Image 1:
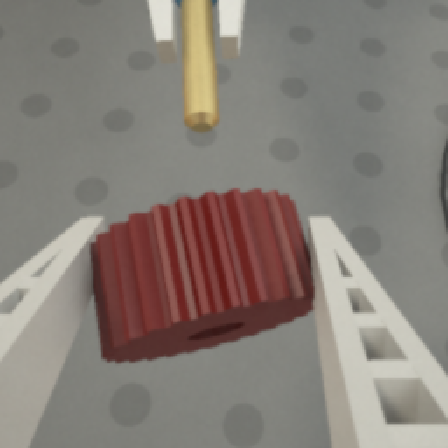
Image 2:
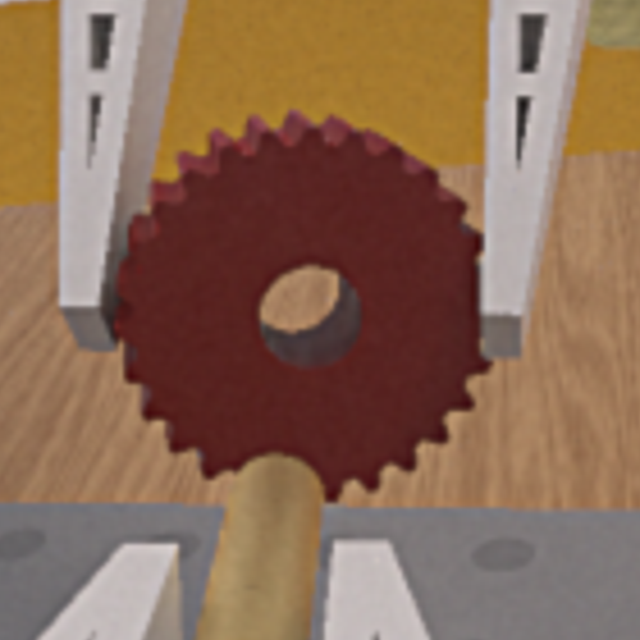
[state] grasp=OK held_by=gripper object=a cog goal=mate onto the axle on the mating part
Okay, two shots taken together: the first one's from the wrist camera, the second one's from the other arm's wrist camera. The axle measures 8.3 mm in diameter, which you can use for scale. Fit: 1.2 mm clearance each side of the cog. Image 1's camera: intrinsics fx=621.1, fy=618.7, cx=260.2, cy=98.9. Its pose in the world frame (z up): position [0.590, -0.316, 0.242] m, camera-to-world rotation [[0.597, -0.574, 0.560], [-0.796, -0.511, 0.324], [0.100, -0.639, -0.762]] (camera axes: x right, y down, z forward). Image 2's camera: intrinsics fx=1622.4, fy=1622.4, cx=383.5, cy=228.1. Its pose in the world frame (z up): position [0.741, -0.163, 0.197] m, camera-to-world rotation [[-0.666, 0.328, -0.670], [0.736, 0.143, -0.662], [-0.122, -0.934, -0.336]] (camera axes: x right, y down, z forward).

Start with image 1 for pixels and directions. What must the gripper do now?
Tilt the cog's tail end 10 degrees left and 4 degrees to the near side, pivoting on its leading end. Move the cog 2.3 mm right and 7.5 mm to the far side. Then slide it straight on.
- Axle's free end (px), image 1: (202, 127)
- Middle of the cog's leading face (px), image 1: (195, 231)
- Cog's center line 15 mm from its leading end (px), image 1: (211, 308)
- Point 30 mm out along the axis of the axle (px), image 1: (207, 253)
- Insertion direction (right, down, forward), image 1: [-0.09, -0.83, 0.55]
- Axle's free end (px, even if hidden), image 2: (278, 491)
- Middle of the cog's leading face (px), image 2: (311, 318)
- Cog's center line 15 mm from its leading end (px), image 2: (296, 291)
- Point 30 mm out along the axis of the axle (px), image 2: (297, 381)
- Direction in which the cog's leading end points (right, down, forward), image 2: [0.16, 0.15, -0.98]
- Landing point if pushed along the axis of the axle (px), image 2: (296, 410)
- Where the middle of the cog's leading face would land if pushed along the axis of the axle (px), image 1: (191, 110)

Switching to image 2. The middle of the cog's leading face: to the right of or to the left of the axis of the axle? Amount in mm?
Right, 0.4 mm

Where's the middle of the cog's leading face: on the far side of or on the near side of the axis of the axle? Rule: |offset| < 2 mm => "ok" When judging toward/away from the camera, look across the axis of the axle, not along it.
Near side

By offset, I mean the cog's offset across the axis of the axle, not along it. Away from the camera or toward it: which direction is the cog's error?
Toward the camera.
